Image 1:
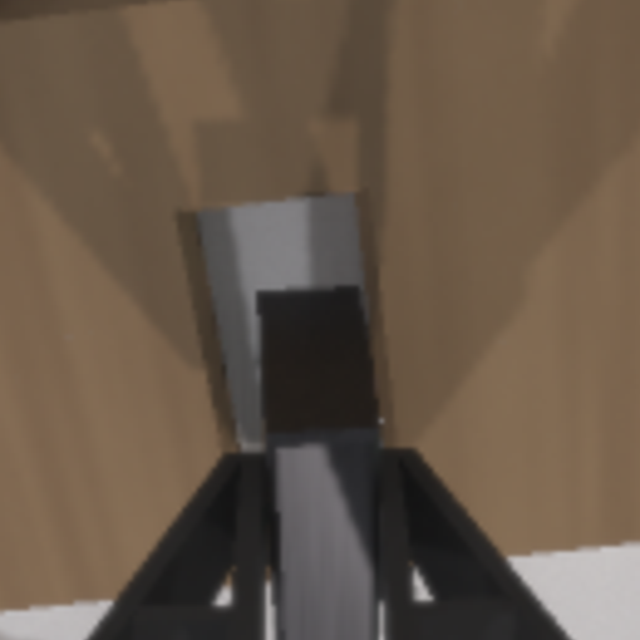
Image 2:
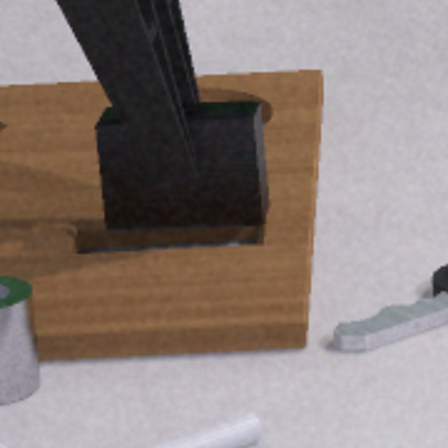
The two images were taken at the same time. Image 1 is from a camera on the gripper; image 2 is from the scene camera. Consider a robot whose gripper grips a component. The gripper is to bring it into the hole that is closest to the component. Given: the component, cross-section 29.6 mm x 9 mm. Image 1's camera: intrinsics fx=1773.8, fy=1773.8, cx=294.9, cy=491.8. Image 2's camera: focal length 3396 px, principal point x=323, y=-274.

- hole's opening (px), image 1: x=297, y=369
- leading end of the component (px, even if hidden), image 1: x=310, y=417
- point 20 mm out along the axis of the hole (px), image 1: x=304, y=517
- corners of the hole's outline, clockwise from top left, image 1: x=191, y=220, x=354, y=200, x=389, y=500, x=247, y=515
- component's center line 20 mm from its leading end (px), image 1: x=325, y=562
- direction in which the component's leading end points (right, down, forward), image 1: [-0.05, -0.64, 0.77]
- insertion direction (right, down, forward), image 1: [-0.03, -0.66, 0.75]
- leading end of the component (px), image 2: x=188, y=221
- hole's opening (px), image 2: x=165, y=232
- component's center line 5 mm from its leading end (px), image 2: x=186, y=196
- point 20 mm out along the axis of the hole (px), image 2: x=157, y=131
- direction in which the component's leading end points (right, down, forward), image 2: [0.09, 0.98, 0.20]
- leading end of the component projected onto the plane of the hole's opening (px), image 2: x=189, y=230
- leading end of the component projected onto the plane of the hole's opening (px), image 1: x=310, y=406
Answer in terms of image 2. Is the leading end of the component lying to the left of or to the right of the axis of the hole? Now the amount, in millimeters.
right, 4.5 mm
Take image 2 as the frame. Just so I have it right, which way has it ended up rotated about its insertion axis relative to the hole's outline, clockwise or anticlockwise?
Clockwise
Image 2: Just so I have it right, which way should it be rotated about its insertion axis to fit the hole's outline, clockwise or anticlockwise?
Anticlockwise
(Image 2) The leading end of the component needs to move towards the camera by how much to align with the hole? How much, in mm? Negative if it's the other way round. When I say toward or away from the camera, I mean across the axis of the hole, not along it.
0.3
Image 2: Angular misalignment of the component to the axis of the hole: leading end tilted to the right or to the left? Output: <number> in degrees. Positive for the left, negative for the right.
-1.4
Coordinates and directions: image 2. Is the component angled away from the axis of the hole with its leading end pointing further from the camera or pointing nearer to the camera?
nearer
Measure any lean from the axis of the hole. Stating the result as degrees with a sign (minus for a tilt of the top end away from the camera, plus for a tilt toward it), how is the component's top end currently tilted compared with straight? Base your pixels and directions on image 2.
-1.7°
